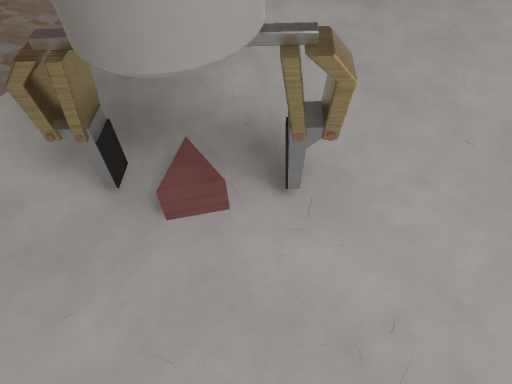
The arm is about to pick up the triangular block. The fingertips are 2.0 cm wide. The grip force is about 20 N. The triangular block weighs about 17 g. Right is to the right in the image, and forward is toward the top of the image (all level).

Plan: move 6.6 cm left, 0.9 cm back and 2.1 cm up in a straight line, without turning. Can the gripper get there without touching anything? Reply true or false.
false
